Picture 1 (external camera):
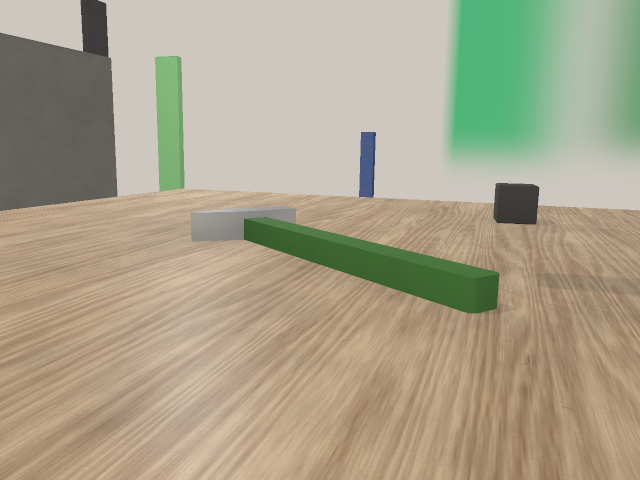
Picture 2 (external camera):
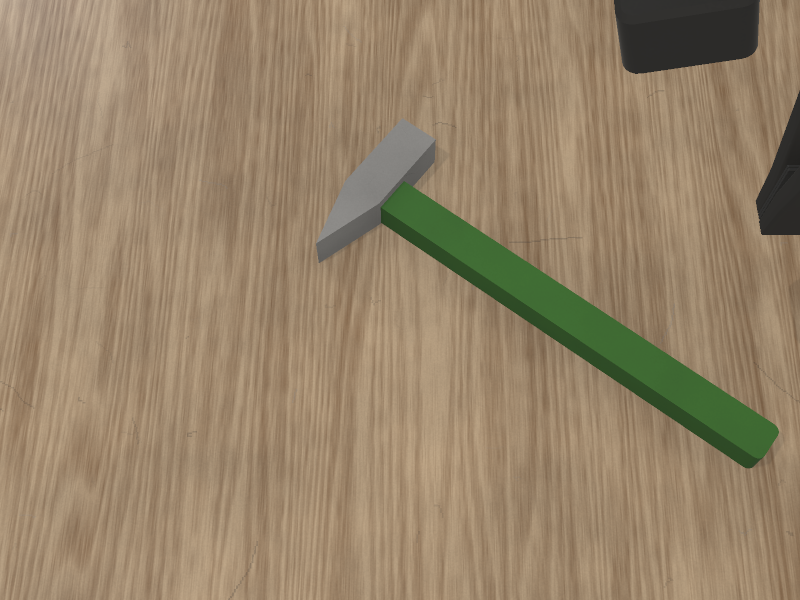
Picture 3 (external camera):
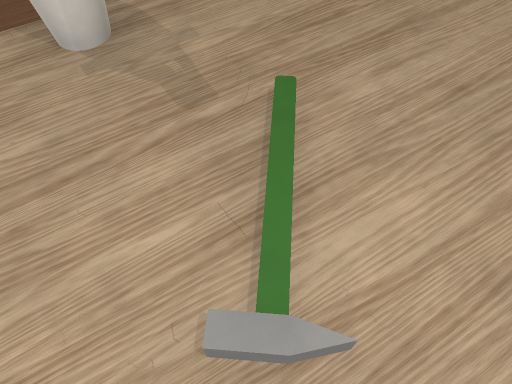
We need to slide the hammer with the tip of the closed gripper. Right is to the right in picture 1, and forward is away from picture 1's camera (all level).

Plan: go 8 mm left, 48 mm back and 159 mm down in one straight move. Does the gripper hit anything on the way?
Yes.
